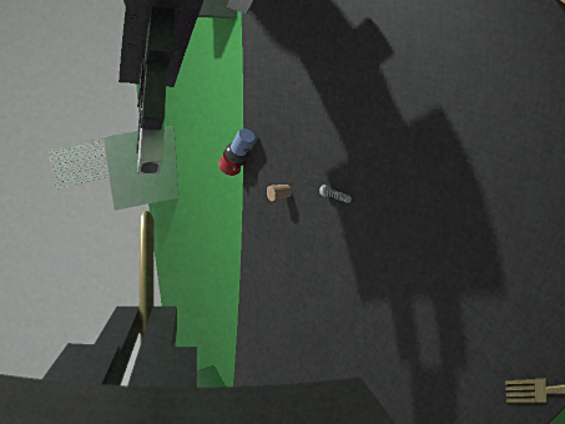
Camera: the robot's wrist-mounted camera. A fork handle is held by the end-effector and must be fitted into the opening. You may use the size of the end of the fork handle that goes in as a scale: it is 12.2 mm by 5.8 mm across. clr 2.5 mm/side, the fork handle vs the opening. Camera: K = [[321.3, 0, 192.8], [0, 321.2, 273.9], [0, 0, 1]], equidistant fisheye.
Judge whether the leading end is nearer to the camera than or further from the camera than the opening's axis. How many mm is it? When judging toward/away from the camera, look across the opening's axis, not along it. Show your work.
Leading end at (147, 213), opening at (149, 168)
Gap along the axis ≈ 29.2 mm
Pushed straight in, it lands at (149, 170)
Its miss has a component of 2.1 px further from the camera
Scale that way ≈ 0.65 px/mm
Offset = 2.1 / 0.65 = 3.2 mm
=> 3.2 mm further
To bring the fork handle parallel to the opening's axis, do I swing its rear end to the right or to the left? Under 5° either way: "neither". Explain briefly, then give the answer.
Leading end at (147, 213)
50 mm back along its center line: (146, 293)
If it were straight, that would be at (145, 294)
The difference has a component of 0.8 px to the right
At about 1.71 px/mm, that's 0.8 / 1.71 = 0.5 mm
Its rear end leans asin(0.5 / 50) = 1° that way, so its leading end points to the left
=> neither
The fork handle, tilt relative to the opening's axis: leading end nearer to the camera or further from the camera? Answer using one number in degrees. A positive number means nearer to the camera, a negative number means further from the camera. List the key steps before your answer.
If it were straight, the fork handle would be seen about 73° from end-on
It's seen about 66° from end-on
Its rear end leans 73 - 66 = 7° nearer to the camera, so its leading end points further from the camera
=> -7
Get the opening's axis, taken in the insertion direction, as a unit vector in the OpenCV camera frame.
[0.00, -0.99, 0.11]
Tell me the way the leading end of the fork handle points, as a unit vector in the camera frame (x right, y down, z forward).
[-0.03, -0.97, 0.22]
